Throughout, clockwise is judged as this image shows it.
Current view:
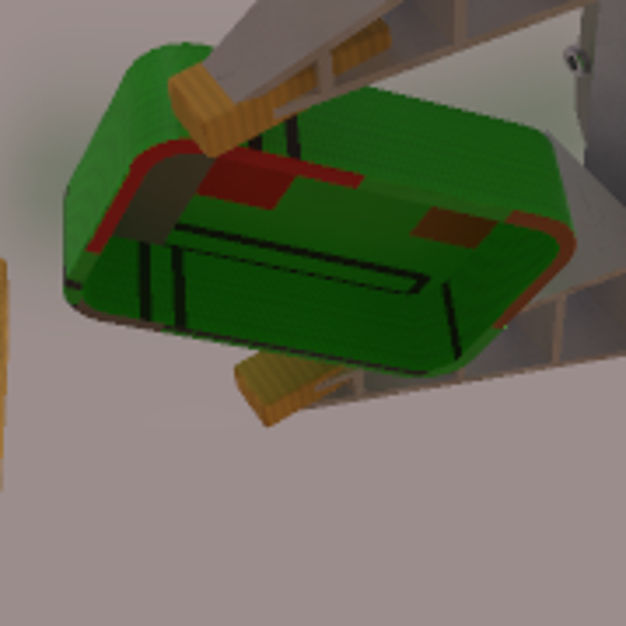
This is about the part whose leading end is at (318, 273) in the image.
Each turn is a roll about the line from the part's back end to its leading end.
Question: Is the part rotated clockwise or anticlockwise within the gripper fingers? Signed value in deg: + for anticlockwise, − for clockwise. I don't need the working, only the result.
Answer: -29.9
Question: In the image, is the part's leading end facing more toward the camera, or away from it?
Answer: toward
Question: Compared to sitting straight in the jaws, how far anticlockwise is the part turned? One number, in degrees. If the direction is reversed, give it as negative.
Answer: -29.9
